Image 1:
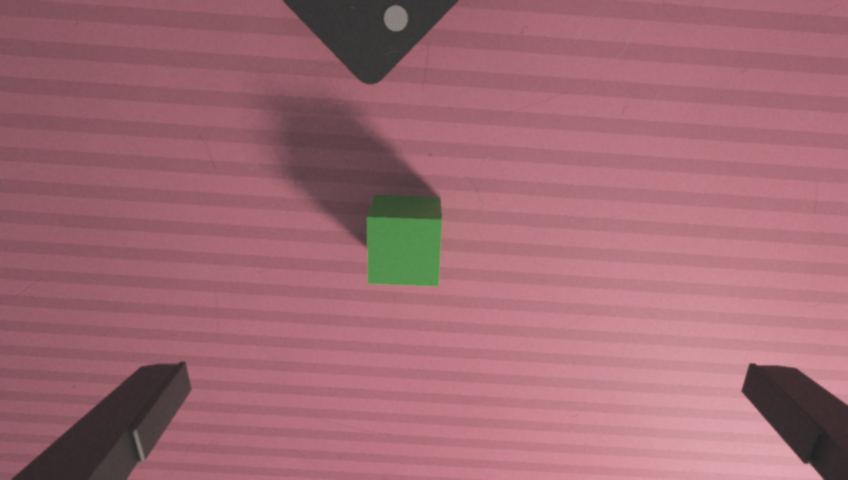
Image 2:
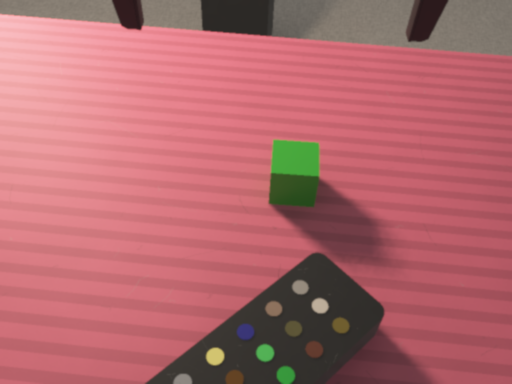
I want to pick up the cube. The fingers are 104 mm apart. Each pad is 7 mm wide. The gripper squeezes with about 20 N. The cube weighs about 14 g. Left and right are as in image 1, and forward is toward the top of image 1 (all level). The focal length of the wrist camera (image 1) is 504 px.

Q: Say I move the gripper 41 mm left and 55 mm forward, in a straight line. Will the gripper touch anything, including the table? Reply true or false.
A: false
